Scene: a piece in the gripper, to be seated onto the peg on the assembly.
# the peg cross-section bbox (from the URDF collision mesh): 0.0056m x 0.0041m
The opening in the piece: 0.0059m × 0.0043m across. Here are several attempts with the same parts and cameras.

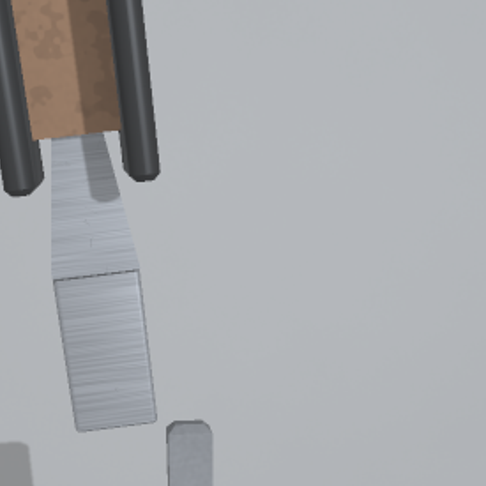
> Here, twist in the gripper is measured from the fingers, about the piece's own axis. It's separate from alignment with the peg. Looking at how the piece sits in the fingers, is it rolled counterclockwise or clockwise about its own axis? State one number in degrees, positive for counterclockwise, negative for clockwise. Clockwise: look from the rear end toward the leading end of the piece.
0

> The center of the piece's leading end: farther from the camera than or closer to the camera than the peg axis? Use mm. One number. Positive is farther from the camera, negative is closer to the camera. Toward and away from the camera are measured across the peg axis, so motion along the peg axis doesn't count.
-0.4

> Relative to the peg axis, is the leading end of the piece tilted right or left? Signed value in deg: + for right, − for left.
+5

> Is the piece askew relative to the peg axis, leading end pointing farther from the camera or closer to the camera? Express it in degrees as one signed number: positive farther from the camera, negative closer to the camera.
+3

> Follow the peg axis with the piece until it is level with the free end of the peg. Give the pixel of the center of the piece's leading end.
(116,425)

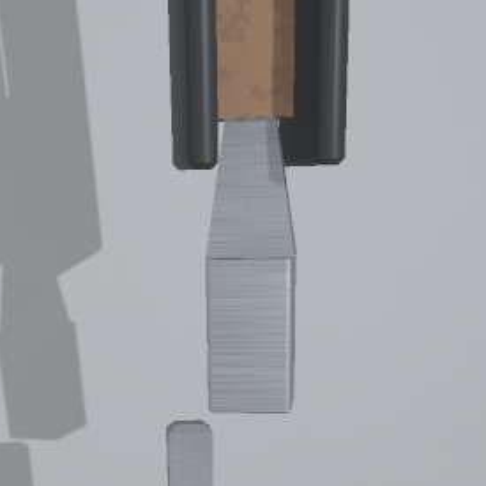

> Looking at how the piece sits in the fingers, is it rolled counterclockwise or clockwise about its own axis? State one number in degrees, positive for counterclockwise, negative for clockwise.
-15

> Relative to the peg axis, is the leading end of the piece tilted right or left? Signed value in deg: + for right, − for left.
0

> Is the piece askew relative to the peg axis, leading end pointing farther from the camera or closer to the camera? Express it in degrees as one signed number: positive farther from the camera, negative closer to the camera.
+1

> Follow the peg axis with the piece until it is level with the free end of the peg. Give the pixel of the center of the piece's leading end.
(252,420)

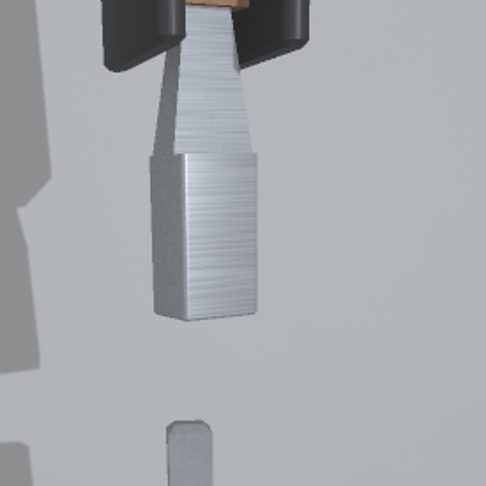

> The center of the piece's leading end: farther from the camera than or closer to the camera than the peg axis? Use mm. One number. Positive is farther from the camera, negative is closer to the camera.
-0.3

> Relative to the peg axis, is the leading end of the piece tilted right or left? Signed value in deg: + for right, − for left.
0

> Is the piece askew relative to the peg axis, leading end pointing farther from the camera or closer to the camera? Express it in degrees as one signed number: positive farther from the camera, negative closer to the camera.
0

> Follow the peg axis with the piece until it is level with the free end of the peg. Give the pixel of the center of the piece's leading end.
(206,422)

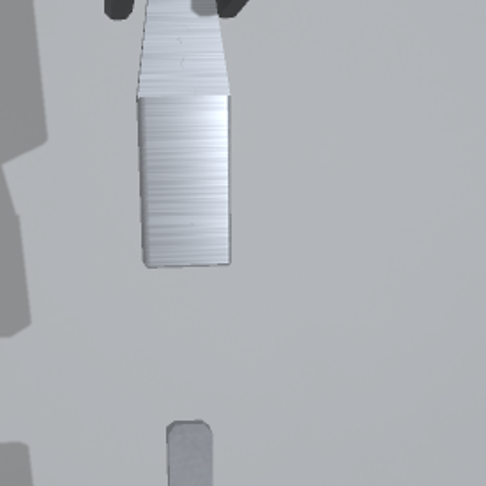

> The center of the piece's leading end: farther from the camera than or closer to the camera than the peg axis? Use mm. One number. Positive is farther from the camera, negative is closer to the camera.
0.0

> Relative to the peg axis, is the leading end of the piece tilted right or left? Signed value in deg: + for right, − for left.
0

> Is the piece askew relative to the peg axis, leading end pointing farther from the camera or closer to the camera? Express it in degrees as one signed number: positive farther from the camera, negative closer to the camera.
0

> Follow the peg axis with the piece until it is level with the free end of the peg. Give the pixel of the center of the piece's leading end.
(188,422)

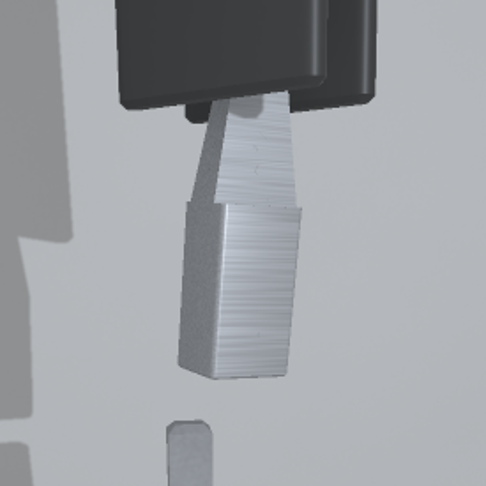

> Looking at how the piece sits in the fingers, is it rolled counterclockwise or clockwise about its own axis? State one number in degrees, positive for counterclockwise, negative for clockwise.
-32

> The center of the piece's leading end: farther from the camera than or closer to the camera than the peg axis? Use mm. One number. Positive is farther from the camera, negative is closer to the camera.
-9.0

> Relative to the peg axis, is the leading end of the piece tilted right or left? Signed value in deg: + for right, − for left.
-4

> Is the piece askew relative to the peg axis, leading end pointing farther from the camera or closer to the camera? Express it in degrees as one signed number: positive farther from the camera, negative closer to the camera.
-1

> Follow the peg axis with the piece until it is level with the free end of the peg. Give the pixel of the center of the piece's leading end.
(231,440)

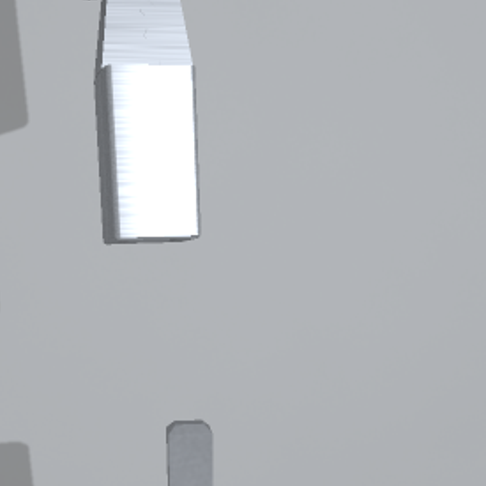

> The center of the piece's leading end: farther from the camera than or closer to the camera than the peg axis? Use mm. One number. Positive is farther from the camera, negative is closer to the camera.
-2.0

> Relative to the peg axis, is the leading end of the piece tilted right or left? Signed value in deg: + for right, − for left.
+1

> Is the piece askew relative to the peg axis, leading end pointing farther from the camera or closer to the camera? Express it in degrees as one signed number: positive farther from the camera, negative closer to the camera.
-6

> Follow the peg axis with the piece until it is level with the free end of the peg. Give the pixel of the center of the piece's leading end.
(156,427)

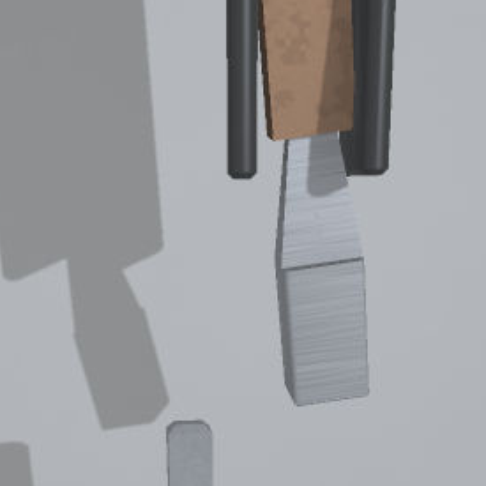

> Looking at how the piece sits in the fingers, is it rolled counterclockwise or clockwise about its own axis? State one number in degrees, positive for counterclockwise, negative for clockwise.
+7

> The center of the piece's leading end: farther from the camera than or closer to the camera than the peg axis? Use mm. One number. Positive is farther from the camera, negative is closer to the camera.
+12.5

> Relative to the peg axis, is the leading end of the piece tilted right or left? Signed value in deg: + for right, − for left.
+5

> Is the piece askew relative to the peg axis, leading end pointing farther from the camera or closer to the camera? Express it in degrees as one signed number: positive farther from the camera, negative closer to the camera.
+10

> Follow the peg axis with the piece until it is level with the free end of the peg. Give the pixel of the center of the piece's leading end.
(325,399)
